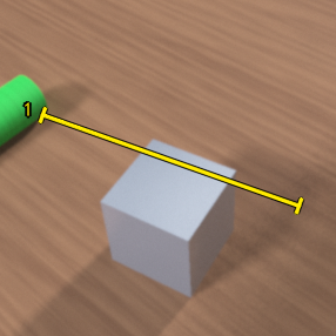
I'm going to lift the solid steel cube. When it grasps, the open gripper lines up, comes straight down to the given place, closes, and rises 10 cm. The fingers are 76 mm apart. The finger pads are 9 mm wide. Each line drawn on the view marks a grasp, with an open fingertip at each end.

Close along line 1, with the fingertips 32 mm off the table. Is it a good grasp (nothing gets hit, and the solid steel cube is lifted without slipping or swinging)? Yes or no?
No
